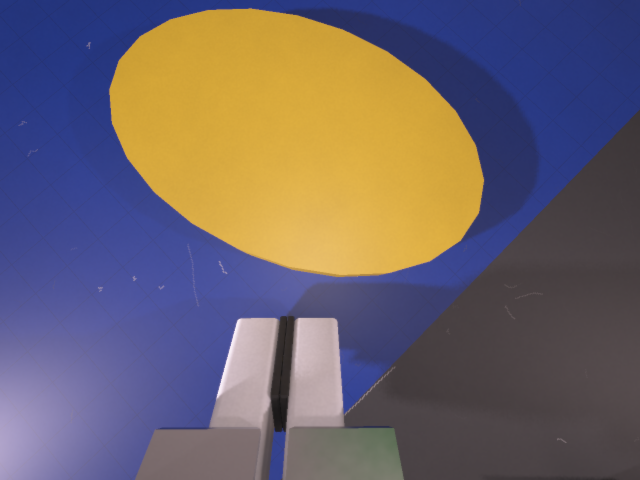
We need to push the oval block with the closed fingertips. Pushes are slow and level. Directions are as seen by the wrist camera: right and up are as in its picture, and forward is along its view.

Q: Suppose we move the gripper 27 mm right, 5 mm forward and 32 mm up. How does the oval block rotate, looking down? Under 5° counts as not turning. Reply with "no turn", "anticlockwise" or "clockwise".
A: anticlockwise
